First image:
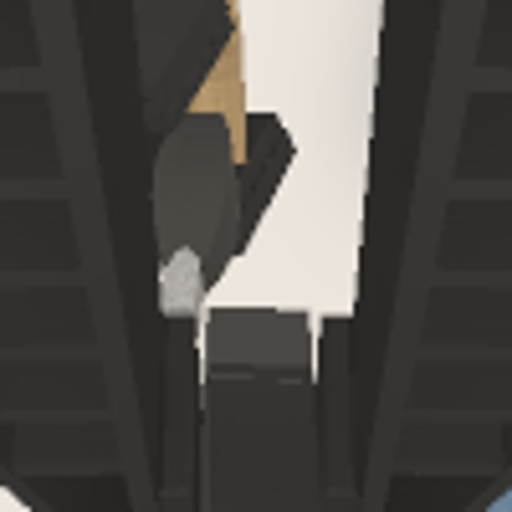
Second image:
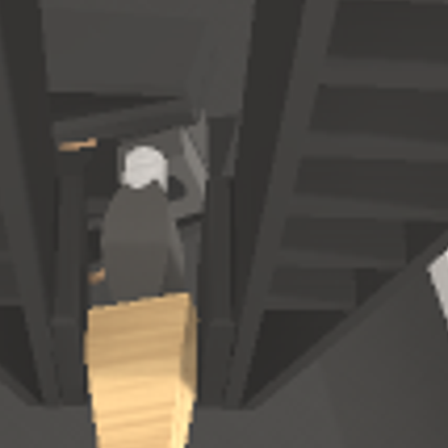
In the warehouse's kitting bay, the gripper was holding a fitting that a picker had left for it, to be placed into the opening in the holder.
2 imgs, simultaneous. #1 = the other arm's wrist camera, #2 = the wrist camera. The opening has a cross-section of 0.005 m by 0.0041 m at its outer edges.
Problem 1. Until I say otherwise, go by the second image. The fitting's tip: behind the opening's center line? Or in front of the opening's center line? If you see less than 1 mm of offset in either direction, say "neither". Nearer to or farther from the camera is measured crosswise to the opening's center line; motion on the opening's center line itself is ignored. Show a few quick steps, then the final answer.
The second image: tip at [145, 162], opening at [164, 192]
The first image: tip at [181, 324], opening at [255, 342]
Let g be the gap along the axis, d the offset away from the second image's camera, and s the offset to the right in the second image
s ≈ -2.1 mm
In the second image it looks -3.3 mm out along the axis: 0.59 g + 0.81 d + 0.01 s = -3.3
In the first image it looks -5.9 mm across the axis (right is positive): 0.95 d + 0.32 s = -5.9
Solving: g = 2.0 mm, d = -5.5 mm
Answer: in front

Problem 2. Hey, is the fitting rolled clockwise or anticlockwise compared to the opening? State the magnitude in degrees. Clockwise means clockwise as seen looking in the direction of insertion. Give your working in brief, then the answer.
Across its tip, its midline runs from [125, 165] to [164, 158]
Matched to the opening, that would run from [126, 168] to [163, 155]
So it's rolled about 9° clockwise
Answer: clockwise, 9°

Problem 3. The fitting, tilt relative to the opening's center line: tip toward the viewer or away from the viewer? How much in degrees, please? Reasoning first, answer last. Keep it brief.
Tip at [145, 162]
30 mm back along its center line: [142, 368]
If it were straight, that would be at [141, 349]
The difference has a component of 19.5 px away from the viewer
At about 7.94 px/mm, that's 19.5 / 7.94 = 2.5 mm
Its tail end leans asin(2.5 / 30) = 5° that way, so its tip points toward the viewer
Answer: toward, 5°
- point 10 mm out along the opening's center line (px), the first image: [253, 255]
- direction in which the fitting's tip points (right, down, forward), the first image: [-0.06, 0.84, -0.55]
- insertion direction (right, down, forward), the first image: [0.02, 0.82, -0.57]
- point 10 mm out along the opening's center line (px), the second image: [164, 247]
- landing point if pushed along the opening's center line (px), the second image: [145, 151]
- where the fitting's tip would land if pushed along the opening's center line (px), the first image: [181, 342]

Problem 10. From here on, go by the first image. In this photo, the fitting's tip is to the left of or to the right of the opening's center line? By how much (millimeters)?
left, 5.9 mm

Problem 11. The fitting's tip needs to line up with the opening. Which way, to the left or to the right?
right
